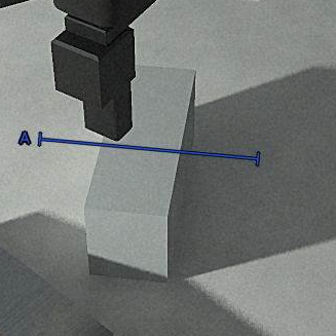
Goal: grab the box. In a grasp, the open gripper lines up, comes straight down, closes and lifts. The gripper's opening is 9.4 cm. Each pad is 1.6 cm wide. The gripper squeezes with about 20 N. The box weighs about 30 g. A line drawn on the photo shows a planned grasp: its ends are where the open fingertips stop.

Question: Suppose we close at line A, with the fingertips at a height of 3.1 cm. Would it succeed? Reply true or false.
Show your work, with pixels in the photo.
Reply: Open fingertips: (39, 139) and (257, 158)
Way in: clear.
The fingers overlap it by 1.0 cm from their tips.
Width at the pads: 3.2 cm
Once gripped, the pads press on it head-on.
Weight: about 30 g
Center of mass: (144, 168), 0.2 cm horizontally from the middle of where it's gripped
The pads can hold that.
Answer: true
